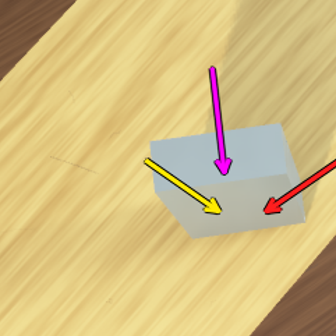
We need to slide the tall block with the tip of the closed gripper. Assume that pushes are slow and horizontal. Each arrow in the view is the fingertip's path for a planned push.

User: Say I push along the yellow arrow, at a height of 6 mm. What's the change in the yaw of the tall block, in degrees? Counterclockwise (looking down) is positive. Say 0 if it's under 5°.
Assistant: 25
